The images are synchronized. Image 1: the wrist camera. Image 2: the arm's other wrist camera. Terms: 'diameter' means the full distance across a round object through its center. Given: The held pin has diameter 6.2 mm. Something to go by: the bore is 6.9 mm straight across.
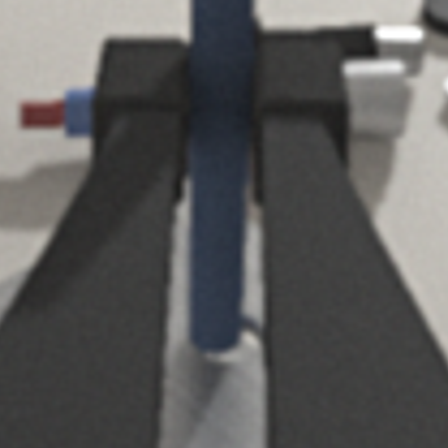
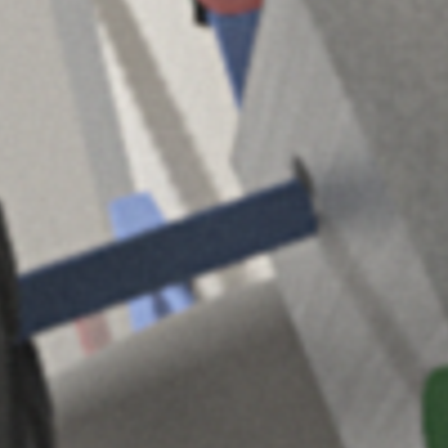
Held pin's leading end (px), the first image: (215, 332)
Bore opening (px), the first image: (230, 336)
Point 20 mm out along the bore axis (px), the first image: (234, 197)
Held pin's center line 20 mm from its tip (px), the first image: (218, 207)
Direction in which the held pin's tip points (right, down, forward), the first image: [-0.03, 0.82, 0.58]
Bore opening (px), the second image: (305, 191)
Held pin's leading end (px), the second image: (303, 207)
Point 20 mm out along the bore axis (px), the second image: (114, 248)
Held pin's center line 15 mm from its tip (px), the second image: (166, 255)
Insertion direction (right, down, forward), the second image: [0.96, -0.27, 0.10]
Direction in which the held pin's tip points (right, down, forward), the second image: [0.93, -0.30, 0.20]
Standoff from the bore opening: 0 mm
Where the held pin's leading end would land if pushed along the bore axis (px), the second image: (307, 206)
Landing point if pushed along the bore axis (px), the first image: (215, 335)
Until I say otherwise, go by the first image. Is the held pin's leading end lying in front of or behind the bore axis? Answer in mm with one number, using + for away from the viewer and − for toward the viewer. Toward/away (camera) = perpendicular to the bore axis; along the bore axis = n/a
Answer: 0
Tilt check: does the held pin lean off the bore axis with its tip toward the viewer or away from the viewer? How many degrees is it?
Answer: 6.1 degrees away
